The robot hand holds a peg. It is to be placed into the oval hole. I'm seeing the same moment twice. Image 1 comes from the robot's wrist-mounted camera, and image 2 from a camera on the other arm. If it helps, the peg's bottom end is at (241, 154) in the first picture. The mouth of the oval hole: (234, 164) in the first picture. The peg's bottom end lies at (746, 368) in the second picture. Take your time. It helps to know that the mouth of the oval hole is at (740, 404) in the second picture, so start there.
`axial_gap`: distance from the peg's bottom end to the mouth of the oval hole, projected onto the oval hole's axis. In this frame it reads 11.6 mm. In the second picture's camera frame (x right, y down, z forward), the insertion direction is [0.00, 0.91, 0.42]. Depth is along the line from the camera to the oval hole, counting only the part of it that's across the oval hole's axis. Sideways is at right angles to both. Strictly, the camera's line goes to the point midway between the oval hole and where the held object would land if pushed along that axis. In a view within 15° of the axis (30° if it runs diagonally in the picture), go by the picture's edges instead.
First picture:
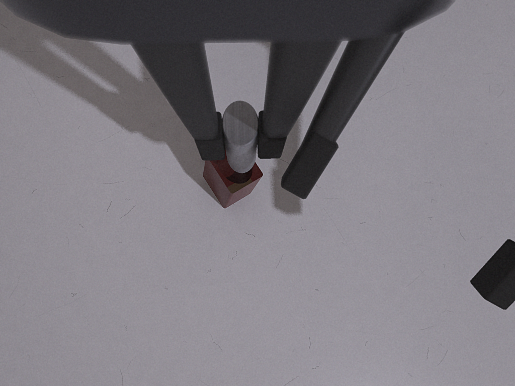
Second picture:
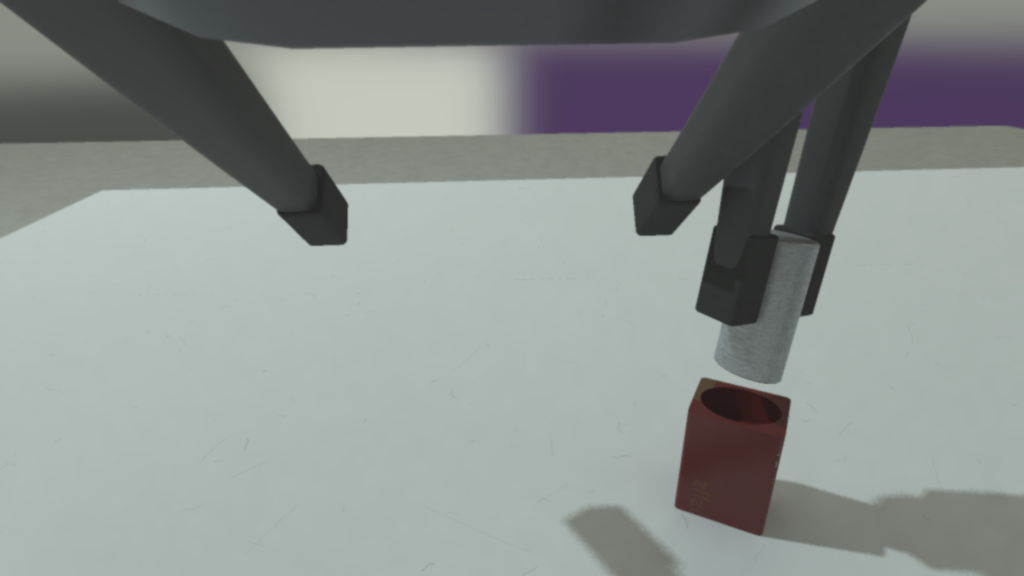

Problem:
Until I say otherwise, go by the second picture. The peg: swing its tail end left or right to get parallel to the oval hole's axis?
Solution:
left

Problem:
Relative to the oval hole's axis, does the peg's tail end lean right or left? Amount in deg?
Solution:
3.6° right

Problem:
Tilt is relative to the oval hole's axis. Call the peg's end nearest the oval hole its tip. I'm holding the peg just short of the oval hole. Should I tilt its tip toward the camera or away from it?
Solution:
Away from the camera.

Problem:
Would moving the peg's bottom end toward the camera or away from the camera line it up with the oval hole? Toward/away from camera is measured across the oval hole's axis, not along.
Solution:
away

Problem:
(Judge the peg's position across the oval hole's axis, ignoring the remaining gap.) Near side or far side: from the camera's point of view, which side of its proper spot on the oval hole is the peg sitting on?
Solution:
Near side

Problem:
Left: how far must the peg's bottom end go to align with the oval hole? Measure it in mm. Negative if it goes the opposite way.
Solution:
0

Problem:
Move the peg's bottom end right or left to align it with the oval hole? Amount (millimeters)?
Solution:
0 mm

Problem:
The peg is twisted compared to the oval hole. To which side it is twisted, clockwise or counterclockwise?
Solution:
Clockwise

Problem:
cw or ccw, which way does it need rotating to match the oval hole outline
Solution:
ccw

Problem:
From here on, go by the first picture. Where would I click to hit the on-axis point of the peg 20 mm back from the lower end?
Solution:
(240, 137)

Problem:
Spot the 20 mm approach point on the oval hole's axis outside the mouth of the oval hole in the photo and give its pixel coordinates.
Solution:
(241, 148)

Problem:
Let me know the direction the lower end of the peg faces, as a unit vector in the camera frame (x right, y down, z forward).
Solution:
[-0.03, 0.22, 0.97]

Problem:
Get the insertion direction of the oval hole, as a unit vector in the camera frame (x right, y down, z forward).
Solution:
[-0.20, 0.26, 0.95]

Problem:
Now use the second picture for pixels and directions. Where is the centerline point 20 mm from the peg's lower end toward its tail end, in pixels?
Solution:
(766, 292)

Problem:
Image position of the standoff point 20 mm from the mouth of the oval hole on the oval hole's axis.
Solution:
(753, 336)

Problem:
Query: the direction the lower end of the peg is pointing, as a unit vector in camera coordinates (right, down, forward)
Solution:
[-0.12, 0.94, 0.30]

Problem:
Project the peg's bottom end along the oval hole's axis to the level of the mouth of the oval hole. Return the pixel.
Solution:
(738, 407)

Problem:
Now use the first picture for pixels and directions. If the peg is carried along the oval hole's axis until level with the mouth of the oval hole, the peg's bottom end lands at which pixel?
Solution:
(237, 163)

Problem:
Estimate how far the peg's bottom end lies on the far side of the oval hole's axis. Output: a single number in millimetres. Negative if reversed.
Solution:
+1

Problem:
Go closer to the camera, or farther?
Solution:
Closer.
